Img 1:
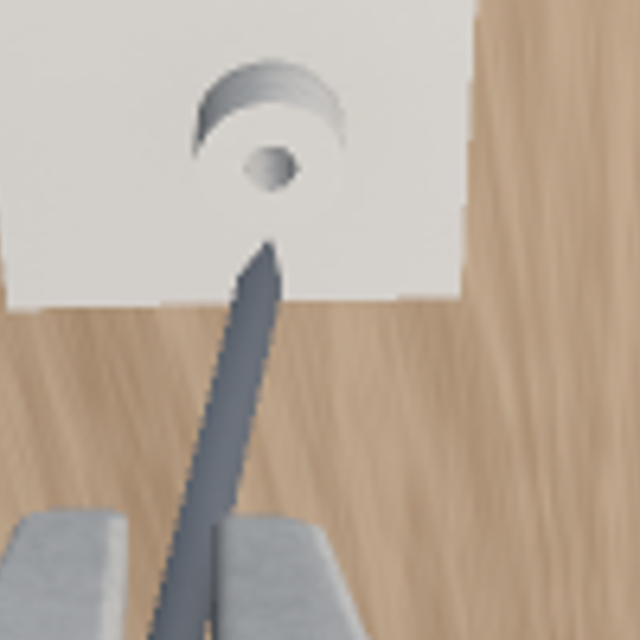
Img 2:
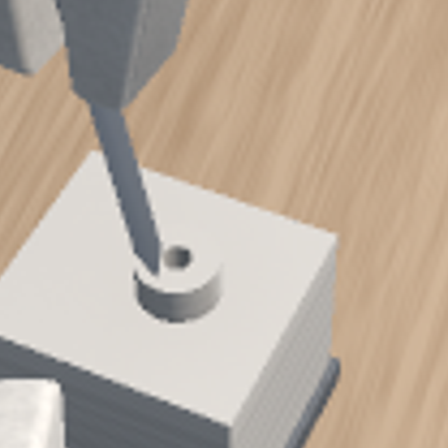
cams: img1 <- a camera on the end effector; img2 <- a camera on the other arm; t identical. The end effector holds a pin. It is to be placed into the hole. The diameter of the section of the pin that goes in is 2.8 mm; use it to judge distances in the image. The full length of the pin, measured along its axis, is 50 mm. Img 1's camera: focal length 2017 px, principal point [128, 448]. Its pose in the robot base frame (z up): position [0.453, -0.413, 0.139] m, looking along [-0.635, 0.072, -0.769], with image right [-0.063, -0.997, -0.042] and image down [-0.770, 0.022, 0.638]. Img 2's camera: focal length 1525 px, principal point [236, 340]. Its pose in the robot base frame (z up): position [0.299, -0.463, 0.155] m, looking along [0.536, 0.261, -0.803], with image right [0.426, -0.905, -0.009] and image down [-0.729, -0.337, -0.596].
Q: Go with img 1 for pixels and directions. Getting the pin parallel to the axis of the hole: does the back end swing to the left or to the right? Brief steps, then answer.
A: Tip at [269, 243]
30 mm back along its center line: [188, 585]
If it were straight, that would be at [276, 576]
The difference has a component of 88.7 px to the left
At about 19.77 px/mm, that's 88.7 / 19.77 = 4.5 mm
Its back end leans asin(4.5 / 30) = 9° that way, so its tip points to the right
Answer: right
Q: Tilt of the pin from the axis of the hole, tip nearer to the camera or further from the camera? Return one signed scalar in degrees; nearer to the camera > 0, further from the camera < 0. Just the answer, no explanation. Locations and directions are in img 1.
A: 2
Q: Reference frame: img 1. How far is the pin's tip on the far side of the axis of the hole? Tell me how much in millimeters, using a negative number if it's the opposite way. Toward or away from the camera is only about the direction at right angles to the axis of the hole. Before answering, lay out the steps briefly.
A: Img 1: tip at [269, 243], hole at [270, 168]
Img 2: tip at [156, 275], hole at [176, 258]
Let g be the gap along the axis, d the offset away from img 1's camera, and s the offset to the right in img 1
s ≈ -0.2 mm
In img 1 it looks 4.5 mm out along the axis: 0.53 g + 0.85 d = 4.5
In img 2 it looks -1.6 mm out along the axis: 0.64 g - 0.67 d - 0.38 s = -1.6
Solving: g = 1.8 mm, d = 4.2 mm
Answer: 4.2
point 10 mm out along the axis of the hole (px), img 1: [272, 261]
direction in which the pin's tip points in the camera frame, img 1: [0.19, -0.66, 0.73]
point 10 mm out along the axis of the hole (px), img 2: [172, 193]
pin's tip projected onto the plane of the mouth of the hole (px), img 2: [157, 286]
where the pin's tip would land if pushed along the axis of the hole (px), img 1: [269, 226]
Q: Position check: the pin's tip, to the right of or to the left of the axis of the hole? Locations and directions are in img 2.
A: left
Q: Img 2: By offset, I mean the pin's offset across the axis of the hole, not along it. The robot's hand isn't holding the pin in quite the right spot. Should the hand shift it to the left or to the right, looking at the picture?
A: It should shift it to the right.
